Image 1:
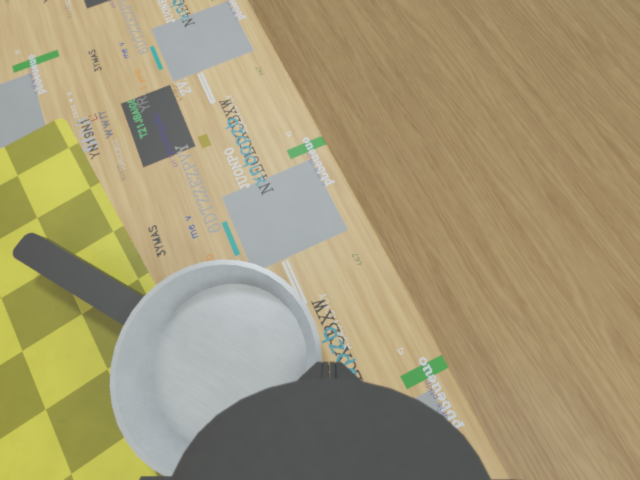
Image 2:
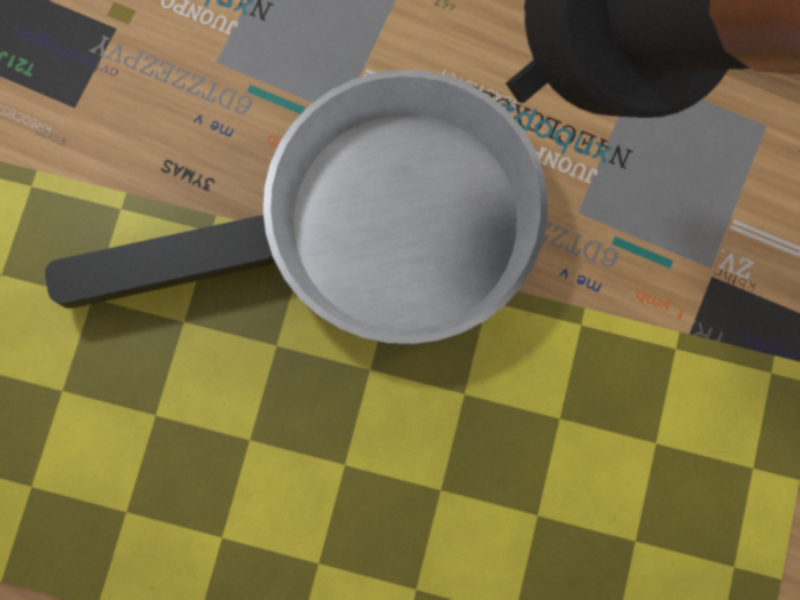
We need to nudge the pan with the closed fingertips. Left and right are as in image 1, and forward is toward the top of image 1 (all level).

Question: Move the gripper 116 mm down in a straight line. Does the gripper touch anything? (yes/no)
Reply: yes
